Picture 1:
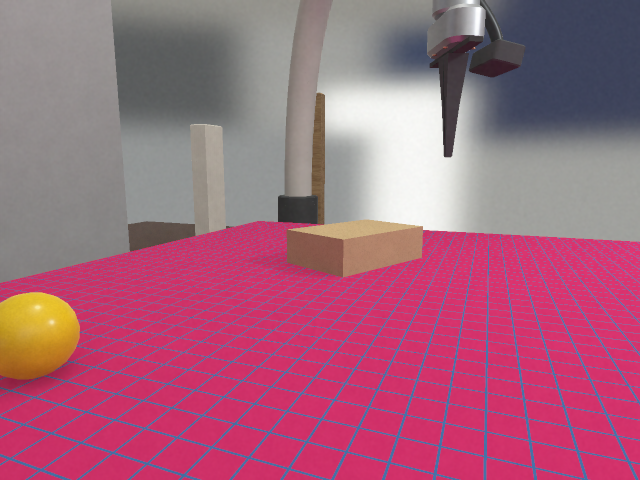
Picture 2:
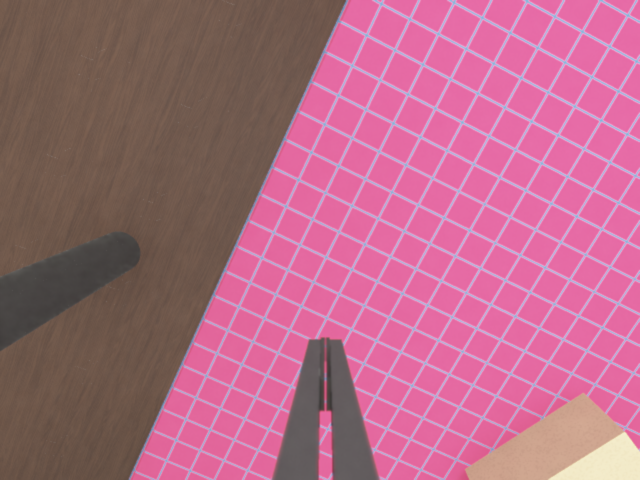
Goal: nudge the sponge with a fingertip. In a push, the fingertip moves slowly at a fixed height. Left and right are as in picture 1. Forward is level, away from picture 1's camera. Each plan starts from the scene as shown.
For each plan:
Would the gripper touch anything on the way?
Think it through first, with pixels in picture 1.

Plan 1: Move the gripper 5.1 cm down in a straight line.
Path of the gripper's tip: (447, 157) to (445, 198)
Height above the table: 9.8 cm to 4.6 cm
Nothing is in the way.
Answer: No

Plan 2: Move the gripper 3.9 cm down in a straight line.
Path of the gripper's tip: (447, 157) to (446, 189)
Height above the table: 9.8 cm to 5.8 cm
Nothing is in the way.
Answer: No
